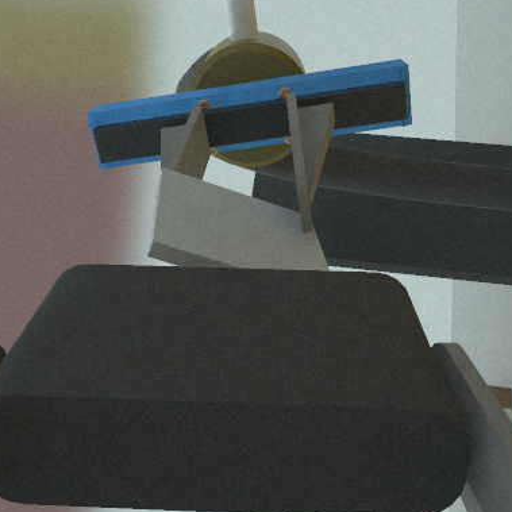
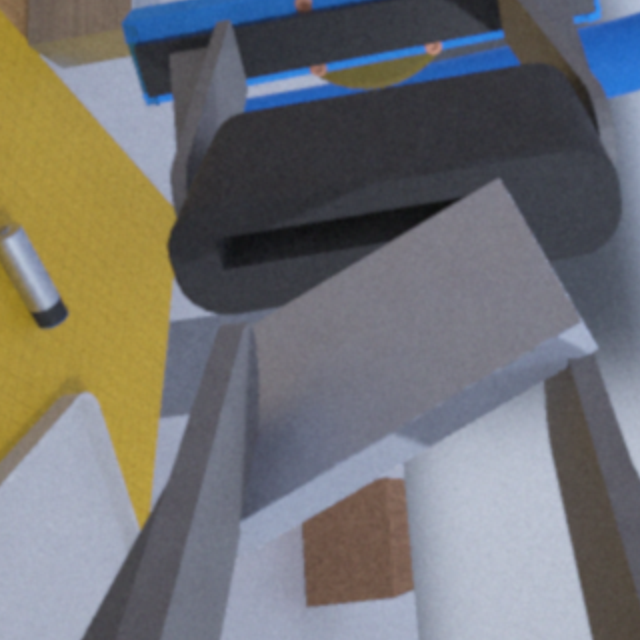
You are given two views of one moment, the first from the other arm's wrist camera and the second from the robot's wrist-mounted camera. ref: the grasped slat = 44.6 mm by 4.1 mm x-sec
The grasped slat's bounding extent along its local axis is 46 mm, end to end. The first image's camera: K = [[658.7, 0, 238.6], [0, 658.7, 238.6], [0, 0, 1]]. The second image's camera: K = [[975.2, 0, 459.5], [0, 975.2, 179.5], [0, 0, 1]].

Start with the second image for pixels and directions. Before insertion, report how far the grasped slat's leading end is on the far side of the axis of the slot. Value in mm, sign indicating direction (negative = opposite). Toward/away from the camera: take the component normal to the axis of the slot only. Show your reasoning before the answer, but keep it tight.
The second image: leading end at (376, 265), slot at (361, 230)
The first image: leading end at (245, 278), slot at (256, 304)
Let g be the gap along the axis, d the offset away from the second image's camera, and s the offset to the right in the second image
s ≈ 2.5 mm
In the second image it looks 5.0 mm out along the axis: 0.45 g + 0.89 d - 0.02 s = 5.0
In the first image it looks 5.6 mm out along the axis: 0.48 g - 0.85 d - 0.22 s = 5.6
Solving: g = 12.1 mm, d = -0.4 mm
So: -0.4

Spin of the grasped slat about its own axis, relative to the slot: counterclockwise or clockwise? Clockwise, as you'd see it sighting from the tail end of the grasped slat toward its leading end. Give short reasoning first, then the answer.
Across its leading end, its midline runs from (248, 341) to (505, 188)
Matched to the slot, that would run from (226, 297) to (521, 233)
So it's rolled about 20° counterclockwise
So: Counterclockwise

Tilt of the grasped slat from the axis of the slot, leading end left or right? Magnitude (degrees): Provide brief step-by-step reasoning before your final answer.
Leading end at (376, 265)
30 mm back along its center line: (394, 367)
If it were straight, that would be at (372, 385)
The difference has a component of 20.9 px right
At about 8.34 px/mm, that's 20.9 / 8.34 = 2.5 mm
Its tail end leans asin(2.5 / 30) = 5° that way, so its leading end points left
So: 5 degrees left

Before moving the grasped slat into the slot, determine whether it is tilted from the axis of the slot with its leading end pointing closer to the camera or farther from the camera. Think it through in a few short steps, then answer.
If it were straight, the grasped slat would be seen about 29° from end-on
It's seen about 24° from end-on
Its tail end leans 29 - 24 = 5° closer to the camera, so its leading end points farther from the camera
So: Farther

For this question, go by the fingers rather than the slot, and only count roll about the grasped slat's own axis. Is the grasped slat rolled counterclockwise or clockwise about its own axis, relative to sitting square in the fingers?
Counterclockwise

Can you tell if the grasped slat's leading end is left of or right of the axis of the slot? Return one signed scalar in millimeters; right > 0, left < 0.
2.5

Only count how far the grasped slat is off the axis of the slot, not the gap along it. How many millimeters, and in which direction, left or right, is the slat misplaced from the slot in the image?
2.5 mm, right
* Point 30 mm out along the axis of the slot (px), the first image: (258, 245)
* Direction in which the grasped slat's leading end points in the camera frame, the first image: [0.06, 0.45, -0.89]
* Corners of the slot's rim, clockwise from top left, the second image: (214, 238), (501, 190), (506, 222), (223, 270)
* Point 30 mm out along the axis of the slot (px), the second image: (354, 333)
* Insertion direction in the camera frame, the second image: [-0.06, -0.40, 0.91]
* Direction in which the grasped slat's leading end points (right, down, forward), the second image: [-0.15, -0.33, 0.93]
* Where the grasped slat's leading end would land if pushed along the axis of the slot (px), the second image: (377, 228)
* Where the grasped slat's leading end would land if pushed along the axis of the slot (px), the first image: (243, 304)

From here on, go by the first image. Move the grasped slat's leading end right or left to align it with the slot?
Right

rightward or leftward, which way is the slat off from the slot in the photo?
leftward
